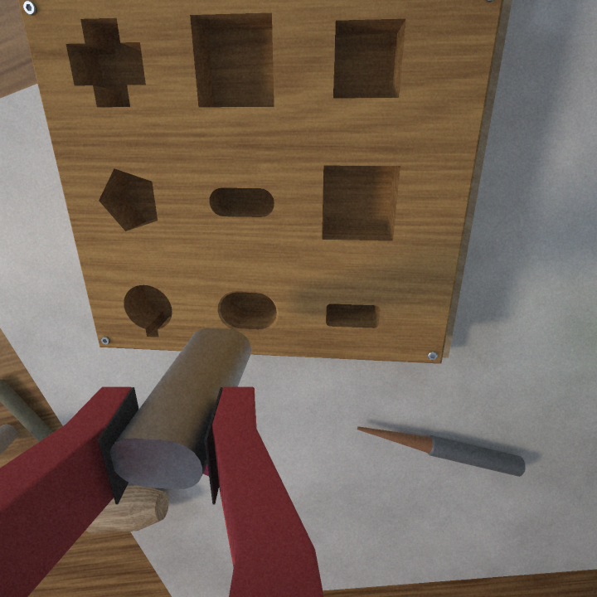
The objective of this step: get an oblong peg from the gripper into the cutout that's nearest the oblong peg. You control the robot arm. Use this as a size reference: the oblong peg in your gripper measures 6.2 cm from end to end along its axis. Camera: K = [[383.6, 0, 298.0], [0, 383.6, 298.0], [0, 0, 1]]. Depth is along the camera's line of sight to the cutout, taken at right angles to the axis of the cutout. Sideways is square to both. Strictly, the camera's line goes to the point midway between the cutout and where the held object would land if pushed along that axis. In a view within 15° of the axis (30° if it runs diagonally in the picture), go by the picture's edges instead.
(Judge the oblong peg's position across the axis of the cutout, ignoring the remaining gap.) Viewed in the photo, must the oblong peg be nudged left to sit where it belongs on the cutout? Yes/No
No
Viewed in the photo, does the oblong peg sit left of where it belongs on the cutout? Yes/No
Yes
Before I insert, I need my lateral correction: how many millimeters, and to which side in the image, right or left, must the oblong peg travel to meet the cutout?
3.5 mm, right
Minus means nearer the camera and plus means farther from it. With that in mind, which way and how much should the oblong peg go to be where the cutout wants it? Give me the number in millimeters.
-3.1 mm
